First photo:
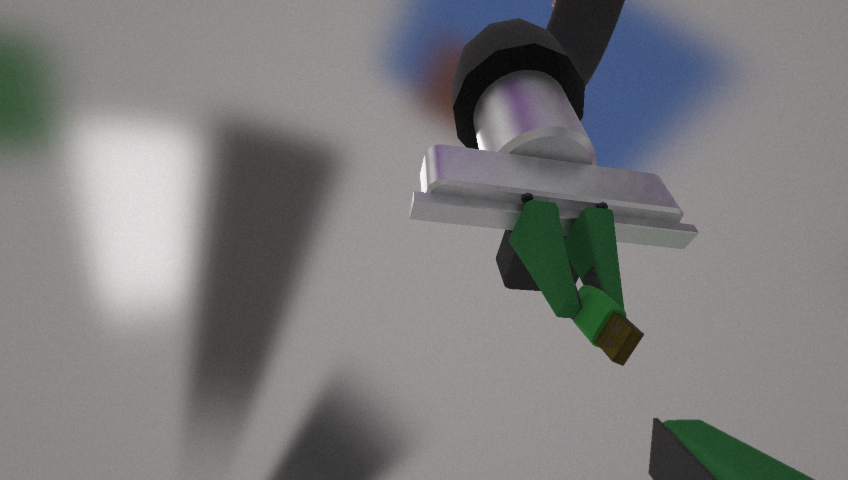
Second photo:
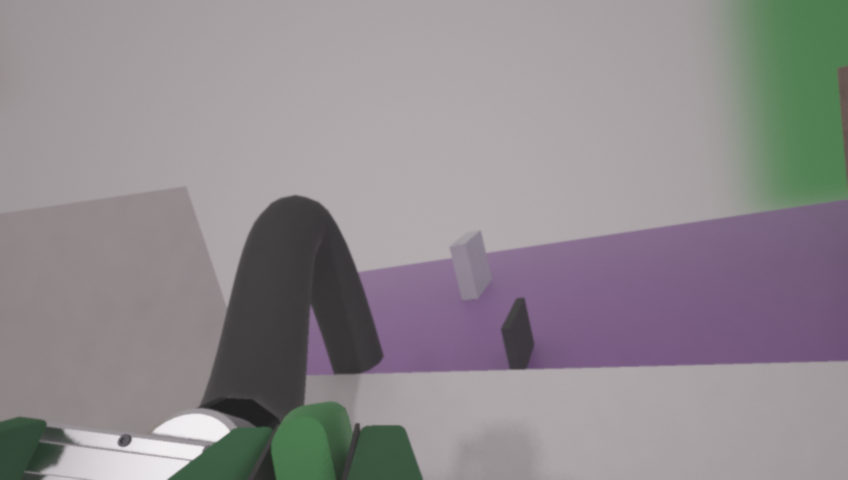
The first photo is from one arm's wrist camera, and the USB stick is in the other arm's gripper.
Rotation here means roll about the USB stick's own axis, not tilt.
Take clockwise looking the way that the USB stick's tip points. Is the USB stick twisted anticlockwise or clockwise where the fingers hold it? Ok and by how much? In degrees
Anticlockwise, 16.6°
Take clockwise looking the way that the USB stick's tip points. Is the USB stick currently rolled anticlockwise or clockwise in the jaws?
Anticlockwise
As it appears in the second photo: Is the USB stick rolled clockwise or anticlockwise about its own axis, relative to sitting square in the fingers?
Anticlockwise
